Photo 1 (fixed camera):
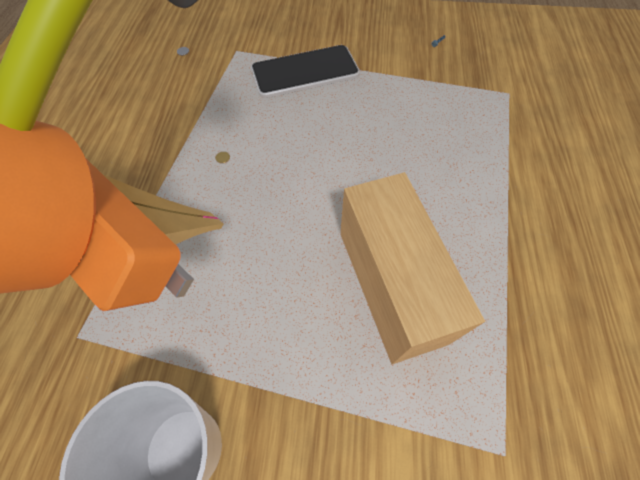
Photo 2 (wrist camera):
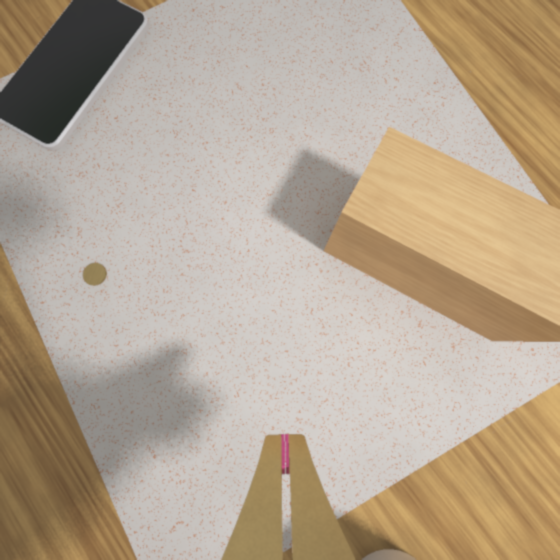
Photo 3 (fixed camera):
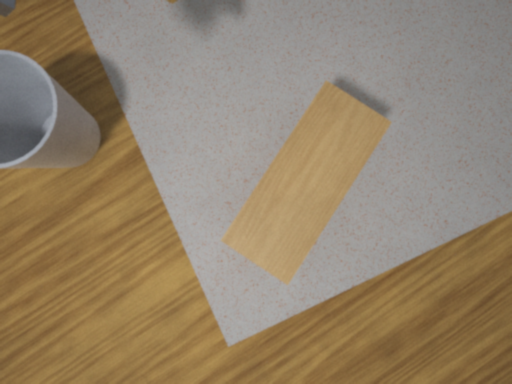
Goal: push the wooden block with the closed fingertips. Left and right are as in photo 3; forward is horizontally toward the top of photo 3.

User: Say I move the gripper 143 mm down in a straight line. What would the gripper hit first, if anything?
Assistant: The table
